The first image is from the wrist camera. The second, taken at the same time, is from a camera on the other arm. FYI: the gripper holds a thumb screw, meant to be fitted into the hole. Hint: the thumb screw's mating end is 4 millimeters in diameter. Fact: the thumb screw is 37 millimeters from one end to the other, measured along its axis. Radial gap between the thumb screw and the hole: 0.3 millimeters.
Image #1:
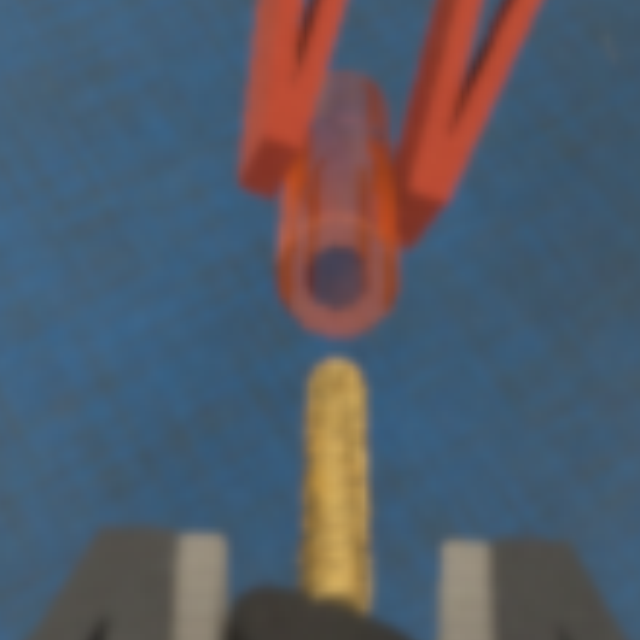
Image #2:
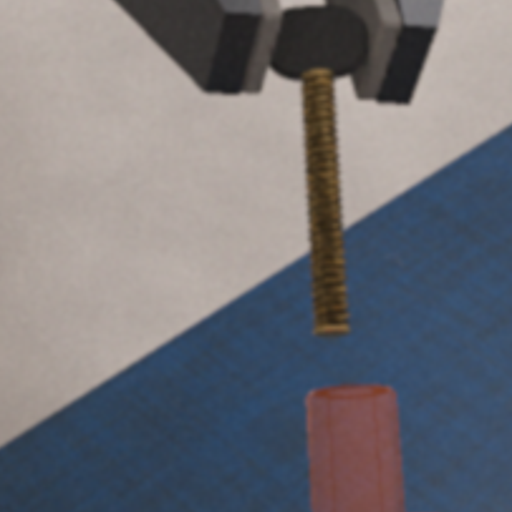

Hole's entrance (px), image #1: [337, 277]
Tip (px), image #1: [337, 387]
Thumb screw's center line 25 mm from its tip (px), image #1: [334, 586]
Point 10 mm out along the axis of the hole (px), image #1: [336, 336]
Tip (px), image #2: [331, 334]
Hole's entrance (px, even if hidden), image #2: [351, 391]
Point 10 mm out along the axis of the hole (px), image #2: [344, 291]
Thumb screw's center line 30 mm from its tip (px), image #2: [316, 65]
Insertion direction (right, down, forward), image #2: [0.04, 0.91, -0.41]
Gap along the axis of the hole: 6.7 mm
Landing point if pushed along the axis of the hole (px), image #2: [335, 400]
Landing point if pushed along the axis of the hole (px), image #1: [337, 346]

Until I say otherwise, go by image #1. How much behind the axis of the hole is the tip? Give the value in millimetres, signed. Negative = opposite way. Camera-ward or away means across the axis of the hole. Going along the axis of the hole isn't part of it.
4.8

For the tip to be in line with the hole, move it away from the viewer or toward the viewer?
Toward

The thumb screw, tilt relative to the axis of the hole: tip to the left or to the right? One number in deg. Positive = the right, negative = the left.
0.0

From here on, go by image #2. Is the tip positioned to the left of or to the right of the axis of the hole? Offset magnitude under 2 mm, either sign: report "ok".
ok
